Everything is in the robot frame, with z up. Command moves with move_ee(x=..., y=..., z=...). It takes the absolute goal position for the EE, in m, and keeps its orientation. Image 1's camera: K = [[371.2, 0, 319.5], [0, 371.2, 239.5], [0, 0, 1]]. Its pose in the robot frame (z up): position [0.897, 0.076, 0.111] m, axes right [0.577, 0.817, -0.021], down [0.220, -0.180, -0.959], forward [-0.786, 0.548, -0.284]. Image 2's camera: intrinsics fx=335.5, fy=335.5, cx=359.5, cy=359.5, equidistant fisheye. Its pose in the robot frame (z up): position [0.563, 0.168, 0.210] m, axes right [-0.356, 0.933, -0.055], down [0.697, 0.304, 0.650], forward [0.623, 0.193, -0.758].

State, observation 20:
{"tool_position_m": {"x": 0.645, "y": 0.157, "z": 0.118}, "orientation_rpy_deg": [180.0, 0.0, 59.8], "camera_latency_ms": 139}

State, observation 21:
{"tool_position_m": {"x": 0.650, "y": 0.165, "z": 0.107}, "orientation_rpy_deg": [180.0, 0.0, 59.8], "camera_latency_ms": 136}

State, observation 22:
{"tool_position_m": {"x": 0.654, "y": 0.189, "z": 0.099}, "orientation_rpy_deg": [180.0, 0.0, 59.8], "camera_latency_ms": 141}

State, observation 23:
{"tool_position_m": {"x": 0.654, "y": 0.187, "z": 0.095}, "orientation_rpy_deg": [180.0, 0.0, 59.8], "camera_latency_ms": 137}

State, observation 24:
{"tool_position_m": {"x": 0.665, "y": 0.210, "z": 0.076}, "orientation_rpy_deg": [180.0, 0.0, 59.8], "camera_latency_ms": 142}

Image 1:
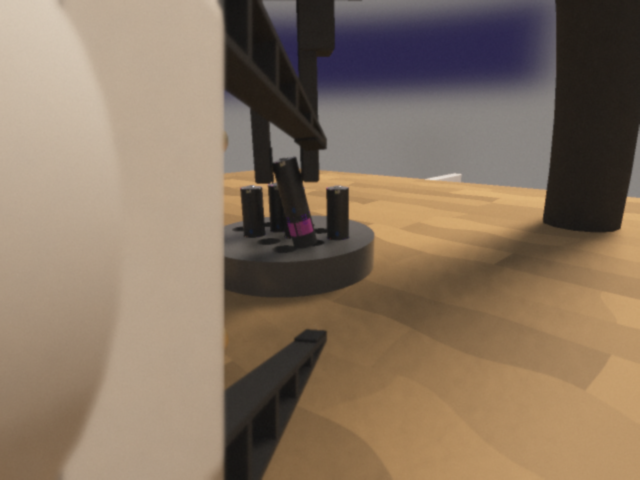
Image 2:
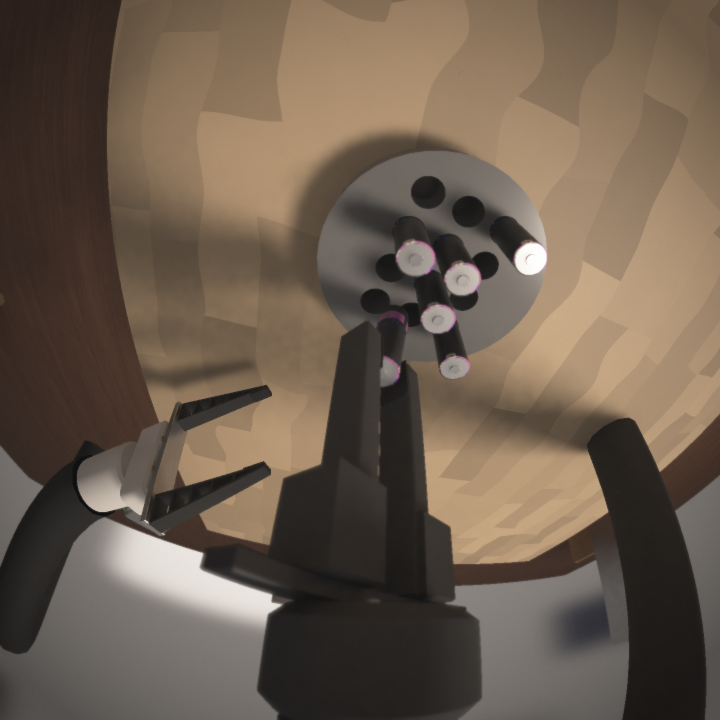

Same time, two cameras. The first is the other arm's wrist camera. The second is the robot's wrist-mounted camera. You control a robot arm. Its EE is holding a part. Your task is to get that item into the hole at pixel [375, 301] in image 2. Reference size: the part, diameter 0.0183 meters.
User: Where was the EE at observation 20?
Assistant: {"x": 0.645, "y": 0.157, "z": 0.118}
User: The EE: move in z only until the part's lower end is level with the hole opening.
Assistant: move_ee(x=0.665, y=0.210, z=0.074)
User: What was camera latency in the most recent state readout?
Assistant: 142 ms
